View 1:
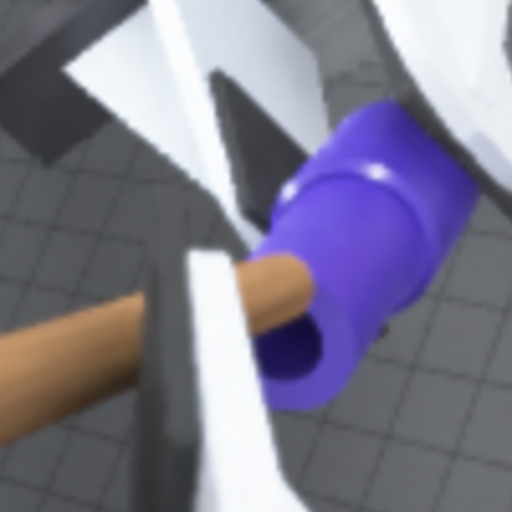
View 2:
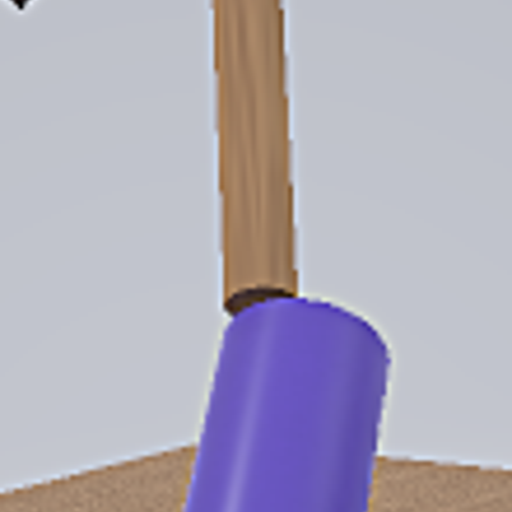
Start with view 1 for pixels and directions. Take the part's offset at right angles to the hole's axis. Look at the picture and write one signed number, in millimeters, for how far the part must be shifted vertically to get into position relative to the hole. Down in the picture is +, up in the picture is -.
+5 mm

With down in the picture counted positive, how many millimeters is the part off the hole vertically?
-5 mm

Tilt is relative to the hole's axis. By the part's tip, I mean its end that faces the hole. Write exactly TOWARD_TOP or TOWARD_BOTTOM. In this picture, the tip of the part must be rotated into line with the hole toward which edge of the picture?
TOWARD_TOP

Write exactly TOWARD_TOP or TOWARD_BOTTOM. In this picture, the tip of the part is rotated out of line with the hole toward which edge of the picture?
TOWARD_BOTTOM

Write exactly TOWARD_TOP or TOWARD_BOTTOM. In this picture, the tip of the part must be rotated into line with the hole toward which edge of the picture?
TOWARD_TOP
